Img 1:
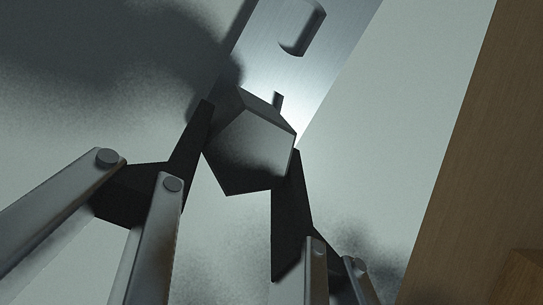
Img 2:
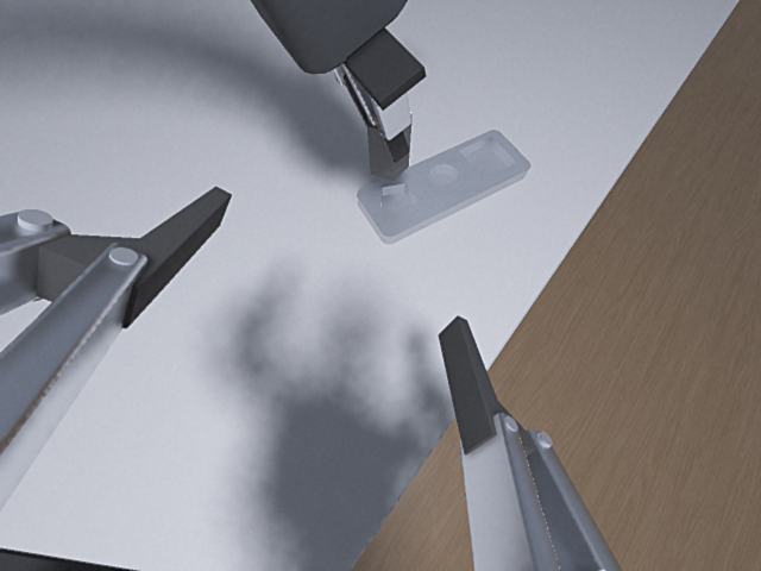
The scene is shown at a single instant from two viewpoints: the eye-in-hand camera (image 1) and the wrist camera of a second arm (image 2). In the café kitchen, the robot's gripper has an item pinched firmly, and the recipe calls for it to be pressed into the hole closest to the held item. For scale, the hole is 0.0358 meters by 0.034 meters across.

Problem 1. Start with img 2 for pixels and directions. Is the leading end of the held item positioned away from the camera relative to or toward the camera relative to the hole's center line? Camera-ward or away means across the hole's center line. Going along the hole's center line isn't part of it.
away
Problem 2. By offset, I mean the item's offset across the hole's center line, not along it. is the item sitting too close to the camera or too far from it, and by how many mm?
too far from the camera, 6.7 mm
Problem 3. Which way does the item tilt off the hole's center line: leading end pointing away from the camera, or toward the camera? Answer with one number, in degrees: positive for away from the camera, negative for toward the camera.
0
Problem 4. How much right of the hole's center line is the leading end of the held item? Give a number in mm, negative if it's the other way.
-10.8
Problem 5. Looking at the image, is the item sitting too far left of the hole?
Yes
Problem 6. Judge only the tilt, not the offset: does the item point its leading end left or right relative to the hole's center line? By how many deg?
right, 3°
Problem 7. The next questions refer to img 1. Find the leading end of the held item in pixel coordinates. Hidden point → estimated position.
[239, 120]
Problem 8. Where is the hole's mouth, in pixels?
[254, 110]
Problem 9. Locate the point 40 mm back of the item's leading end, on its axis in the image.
[248, 146]
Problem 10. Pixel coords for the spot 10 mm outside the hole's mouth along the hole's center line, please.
[257, 113]
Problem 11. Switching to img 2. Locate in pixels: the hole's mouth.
[397, 198]
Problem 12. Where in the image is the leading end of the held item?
[388, 166]
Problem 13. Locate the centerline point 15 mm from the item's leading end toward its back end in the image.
[388, 153]
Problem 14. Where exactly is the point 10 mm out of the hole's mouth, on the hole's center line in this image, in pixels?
[398, 191]
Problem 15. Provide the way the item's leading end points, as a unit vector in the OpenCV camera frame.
[0.03, 0.39, 0.92]
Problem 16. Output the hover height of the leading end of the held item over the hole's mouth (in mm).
31.7 mm
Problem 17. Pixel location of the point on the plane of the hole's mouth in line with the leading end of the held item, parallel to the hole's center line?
[386, 191]
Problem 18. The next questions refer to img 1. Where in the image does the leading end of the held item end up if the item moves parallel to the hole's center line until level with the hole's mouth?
[232, 108]
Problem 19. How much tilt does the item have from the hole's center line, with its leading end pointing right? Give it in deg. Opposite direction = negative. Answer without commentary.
+2
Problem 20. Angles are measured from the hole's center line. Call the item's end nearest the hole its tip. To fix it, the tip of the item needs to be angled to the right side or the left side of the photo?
It needs to be angled to the left side.
